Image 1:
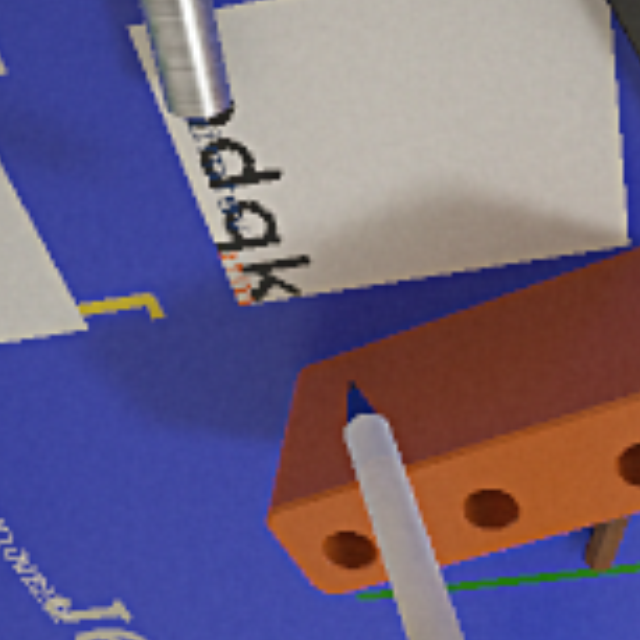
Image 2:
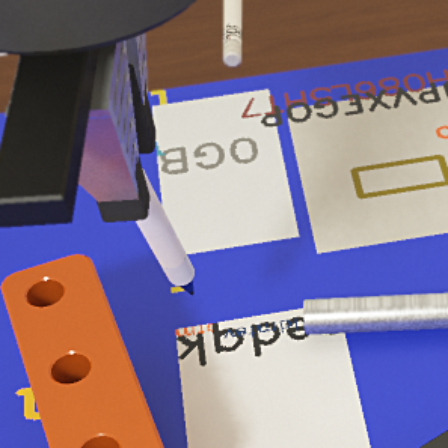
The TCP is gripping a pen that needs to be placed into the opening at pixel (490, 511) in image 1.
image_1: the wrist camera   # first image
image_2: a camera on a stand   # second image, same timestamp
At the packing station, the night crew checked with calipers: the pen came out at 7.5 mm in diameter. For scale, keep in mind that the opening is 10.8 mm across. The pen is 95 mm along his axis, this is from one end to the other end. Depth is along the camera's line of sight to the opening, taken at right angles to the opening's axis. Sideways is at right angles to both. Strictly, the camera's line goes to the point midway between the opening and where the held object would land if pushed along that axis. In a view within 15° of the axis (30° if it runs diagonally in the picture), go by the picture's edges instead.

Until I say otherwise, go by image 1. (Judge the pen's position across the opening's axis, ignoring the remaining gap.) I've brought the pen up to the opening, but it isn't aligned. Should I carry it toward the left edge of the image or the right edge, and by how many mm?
The right edge, 27 mm
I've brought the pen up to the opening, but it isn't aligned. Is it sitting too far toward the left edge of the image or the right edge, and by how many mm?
The left edge, 27 mm
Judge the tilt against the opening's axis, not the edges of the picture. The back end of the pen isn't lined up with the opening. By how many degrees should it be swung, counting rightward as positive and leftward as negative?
-18°
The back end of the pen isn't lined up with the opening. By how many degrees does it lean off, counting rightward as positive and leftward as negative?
+18°
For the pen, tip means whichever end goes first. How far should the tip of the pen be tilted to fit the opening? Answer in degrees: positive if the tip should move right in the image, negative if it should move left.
+18°
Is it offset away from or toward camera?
Toward
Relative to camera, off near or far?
Near
